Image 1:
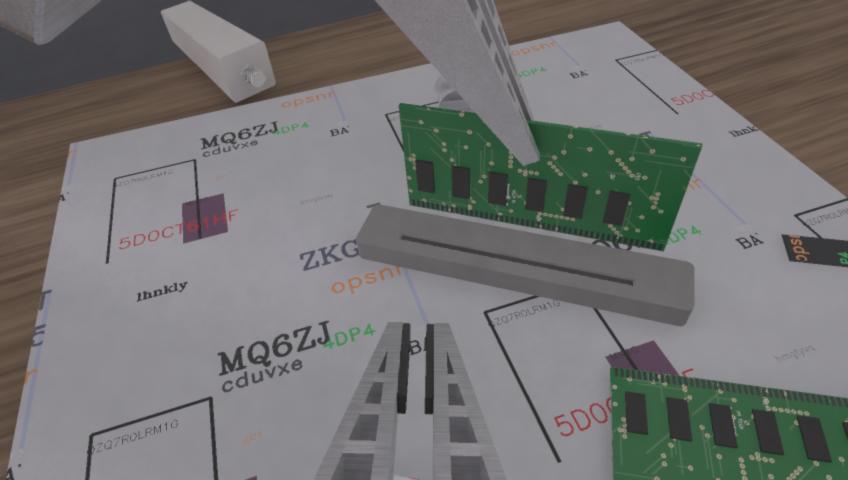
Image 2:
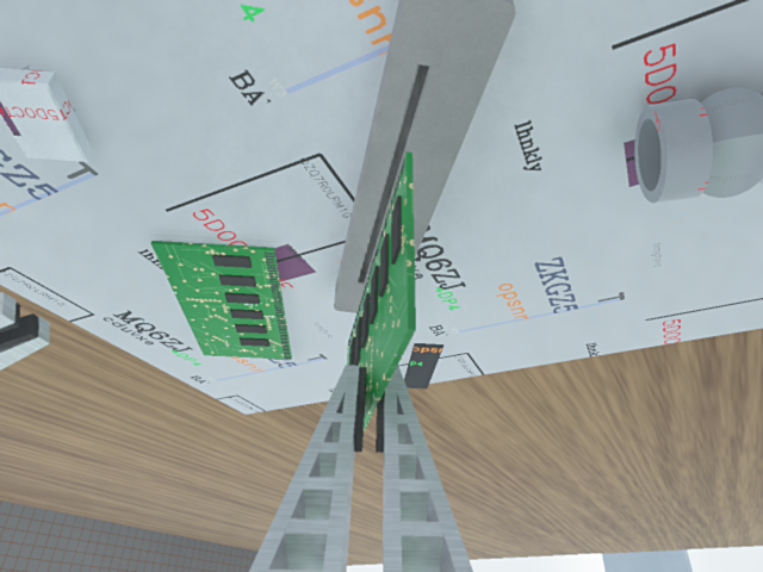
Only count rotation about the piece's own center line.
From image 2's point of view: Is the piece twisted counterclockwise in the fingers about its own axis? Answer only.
No

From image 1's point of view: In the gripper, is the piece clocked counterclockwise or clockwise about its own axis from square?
Clockwise

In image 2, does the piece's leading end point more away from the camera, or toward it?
Away
